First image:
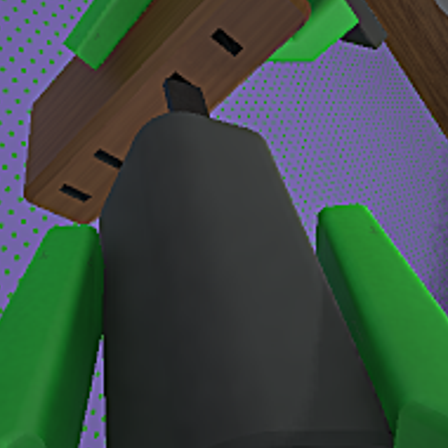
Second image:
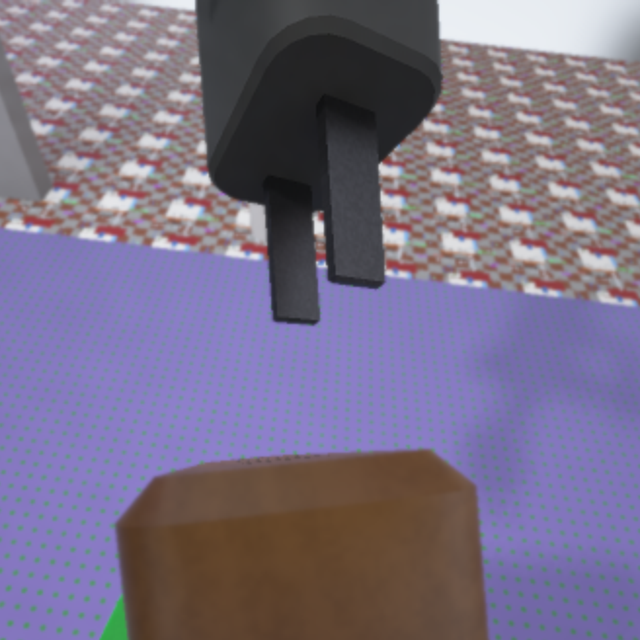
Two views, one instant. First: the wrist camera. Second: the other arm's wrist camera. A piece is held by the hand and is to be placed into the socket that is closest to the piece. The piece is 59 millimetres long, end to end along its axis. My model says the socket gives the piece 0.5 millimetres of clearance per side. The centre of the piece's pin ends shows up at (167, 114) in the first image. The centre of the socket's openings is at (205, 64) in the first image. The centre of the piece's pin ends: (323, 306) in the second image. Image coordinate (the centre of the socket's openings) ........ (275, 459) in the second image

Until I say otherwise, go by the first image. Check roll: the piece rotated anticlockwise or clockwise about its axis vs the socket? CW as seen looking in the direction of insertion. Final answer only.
Anticlockwise

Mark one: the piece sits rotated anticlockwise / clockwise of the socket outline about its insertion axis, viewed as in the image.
anticlockwise

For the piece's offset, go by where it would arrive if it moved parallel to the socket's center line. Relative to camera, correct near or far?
Far

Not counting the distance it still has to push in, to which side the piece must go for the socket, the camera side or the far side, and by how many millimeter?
To the far side, 3.6 mm.

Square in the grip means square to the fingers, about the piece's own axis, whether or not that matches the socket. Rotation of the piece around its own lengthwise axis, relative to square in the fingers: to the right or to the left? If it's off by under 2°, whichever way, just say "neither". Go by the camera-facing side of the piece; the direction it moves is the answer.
Right

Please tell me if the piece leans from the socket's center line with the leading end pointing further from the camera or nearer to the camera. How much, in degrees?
Further, 1.4°

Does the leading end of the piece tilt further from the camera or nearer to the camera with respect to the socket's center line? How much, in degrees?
Further, 1.4°
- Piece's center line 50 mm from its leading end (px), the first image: (229, 406)
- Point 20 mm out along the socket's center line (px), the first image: (227, 124)
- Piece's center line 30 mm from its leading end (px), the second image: (305, 40)
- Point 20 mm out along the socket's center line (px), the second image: (255, 258)
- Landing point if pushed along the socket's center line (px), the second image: (337, 452)
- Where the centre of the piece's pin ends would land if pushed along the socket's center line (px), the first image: (155, 63)

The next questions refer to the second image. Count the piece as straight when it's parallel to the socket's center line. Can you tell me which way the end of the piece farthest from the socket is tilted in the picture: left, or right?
Right

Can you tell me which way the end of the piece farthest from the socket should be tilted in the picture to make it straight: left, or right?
Left
